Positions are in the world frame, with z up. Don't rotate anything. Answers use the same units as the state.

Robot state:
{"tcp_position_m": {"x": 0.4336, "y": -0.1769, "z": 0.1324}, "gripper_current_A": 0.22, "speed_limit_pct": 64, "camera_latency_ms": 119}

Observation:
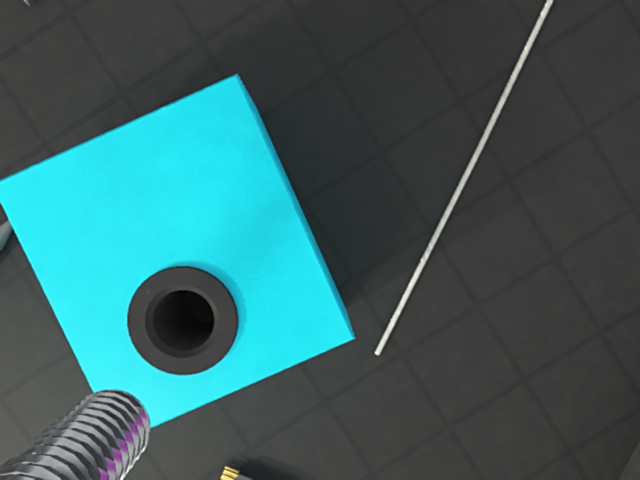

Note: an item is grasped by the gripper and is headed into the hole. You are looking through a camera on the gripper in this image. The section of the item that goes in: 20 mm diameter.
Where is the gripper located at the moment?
{"x": 0.4336, "y": -0.1769, "z": 0.1324}
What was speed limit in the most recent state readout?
64%
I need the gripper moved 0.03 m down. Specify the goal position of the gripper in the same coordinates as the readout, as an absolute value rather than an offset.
{"x": 0.4336, "y": -0.1769, "z": 0.1024}
